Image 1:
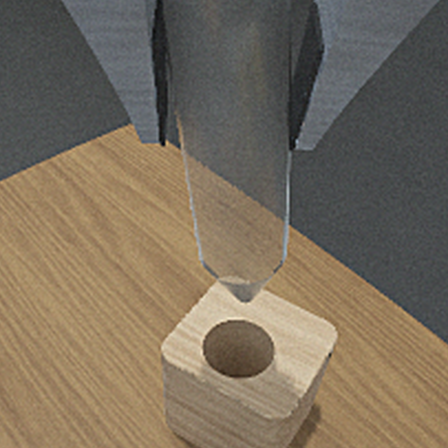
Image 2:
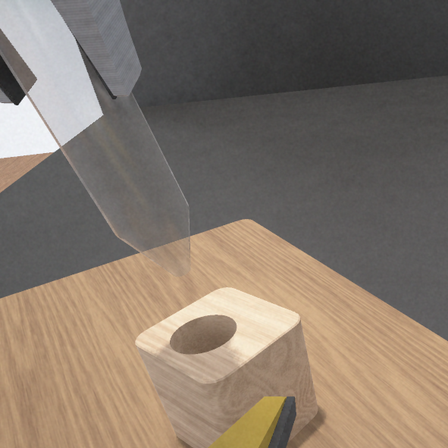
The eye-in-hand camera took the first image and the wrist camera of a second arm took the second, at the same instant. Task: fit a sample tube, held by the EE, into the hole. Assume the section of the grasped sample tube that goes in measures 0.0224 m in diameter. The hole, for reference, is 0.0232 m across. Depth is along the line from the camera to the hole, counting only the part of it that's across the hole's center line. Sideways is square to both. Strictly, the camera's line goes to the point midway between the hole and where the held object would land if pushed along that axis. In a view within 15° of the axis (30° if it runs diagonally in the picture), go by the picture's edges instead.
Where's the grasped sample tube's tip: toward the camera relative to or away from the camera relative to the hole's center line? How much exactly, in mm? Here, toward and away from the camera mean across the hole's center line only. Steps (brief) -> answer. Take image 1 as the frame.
Image 1: tip at (245, 294), hole at (238, 347)
Image 2: tip at (182, 271), hole at (203, 333)
Let g be the gap along the axis, d the offset away from image 1's camera, and s the offset to the right in image 1
s ≈ -0.1 mm
In image 1 it looks 15.1 mm out along the axis: 0.59 g + 0.81 d = 15.1
In image 2 it looks 21.6 mm out along the axis: 0.84 g + 0.43 d - 0.34 s = 21.6
Solving: g = 25.7 mm, d = -0.1 mm
Final answer: Toward, 0.1 mm

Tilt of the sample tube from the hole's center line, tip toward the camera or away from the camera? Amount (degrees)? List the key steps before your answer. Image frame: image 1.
If it were straight, the sample tube would be seen about 42° from end-on
It's seen about 36° from end-on
Its rear end leans 42 - 36 = 6° toward the camera, so its tip points away from the camera
Final answer: Away, 6°

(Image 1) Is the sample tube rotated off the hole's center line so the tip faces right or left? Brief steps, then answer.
Tip at (245, 294)
50 mm back along its center line: (236, 156)
If it were straight, that would be at (264, 143)
The difference has a component of 25.5 px left
At about 4.67 px/mm, that's 25.5 / 4.67 = 5.5 mm
Its rear end leans asin(5.5 / 50) = 6° that way, so its tip points right
Final answer: Right

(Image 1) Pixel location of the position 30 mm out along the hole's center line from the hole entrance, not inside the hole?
(247, 284)

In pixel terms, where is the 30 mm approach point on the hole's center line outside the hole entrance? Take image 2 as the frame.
(178, 260)

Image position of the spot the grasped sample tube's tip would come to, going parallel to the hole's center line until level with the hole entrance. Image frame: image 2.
(203, 333)

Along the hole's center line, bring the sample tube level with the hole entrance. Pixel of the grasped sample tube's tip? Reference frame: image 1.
(238, 348)
